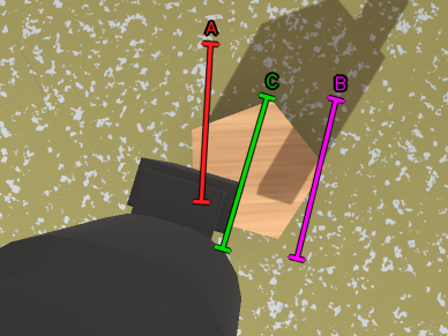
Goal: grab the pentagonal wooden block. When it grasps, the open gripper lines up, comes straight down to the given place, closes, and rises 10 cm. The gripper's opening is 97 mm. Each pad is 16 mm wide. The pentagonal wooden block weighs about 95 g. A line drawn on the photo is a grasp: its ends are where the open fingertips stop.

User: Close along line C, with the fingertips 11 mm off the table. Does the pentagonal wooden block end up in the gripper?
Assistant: Yes
